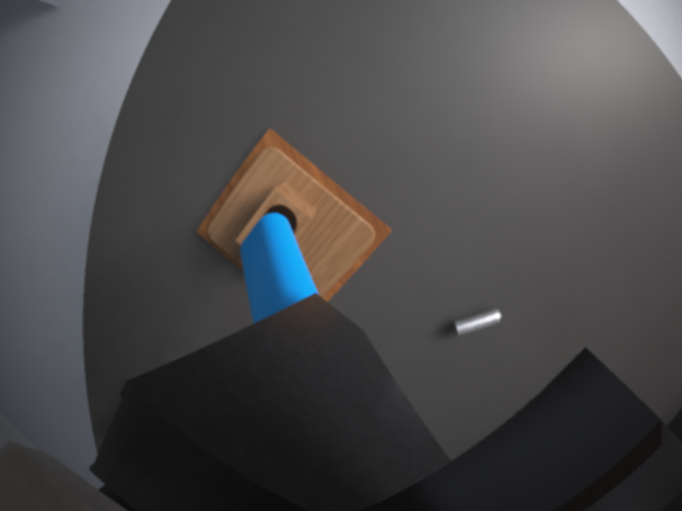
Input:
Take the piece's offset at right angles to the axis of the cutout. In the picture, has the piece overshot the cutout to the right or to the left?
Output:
It has overshot to the right.
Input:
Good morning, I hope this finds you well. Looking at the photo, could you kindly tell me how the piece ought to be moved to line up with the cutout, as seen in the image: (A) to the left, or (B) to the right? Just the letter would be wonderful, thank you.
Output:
A
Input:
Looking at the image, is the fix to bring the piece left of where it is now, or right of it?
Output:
The fix is to bring it left.
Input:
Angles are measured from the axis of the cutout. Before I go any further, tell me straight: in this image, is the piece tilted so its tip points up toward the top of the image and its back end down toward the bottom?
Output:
Yes
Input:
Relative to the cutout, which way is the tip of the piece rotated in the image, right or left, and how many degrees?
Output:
Left, 21 degrees
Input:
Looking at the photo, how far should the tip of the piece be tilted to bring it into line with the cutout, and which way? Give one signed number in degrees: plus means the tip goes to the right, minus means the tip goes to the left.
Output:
21°
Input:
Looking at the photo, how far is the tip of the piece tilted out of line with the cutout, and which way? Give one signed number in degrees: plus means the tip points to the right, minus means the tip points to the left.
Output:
-21°
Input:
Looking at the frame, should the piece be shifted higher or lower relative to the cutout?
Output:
Lower
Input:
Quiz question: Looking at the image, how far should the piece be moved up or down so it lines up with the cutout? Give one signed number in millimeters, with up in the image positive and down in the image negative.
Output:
-7 mm
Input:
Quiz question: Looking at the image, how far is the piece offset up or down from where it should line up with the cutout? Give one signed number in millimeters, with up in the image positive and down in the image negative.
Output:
+7 mm
